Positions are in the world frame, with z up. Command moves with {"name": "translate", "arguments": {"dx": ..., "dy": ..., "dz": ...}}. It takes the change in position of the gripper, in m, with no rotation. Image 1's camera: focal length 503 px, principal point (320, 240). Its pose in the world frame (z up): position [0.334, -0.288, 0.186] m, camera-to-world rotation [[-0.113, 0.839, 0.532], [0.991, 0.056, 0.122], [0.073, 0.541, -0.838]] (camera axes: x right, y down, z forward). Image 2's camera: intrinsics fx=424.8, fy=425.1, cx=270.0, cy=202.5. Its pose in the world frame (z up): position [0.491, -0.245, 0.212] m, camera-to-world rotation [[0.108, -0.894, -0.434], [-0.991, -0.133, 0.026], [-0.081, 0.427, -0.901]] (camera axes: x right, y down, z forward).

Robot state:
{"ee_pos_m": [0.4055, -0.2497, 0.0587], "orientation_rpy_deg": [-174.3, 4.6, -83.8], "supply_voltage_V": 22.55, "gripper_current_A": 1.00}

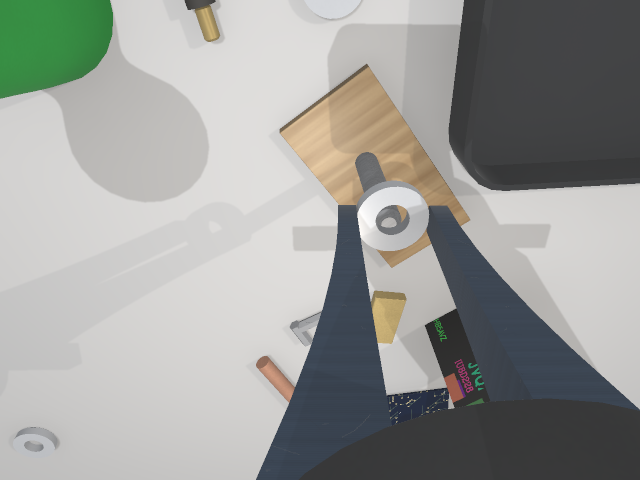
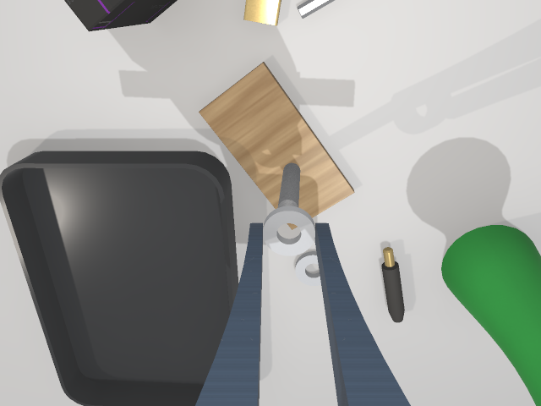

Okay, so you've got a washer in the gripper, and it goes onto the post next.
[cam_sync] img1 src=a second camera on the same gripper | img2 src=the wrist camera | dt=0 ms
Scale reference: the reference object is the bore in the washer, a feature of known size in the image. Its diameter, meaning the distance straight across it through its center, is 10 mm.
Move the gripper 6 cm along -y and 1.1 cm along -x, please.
{"name": "translate", "arguments": {"dx": -0.0110, "dy": -0.0600, "dz": 0.0000}}
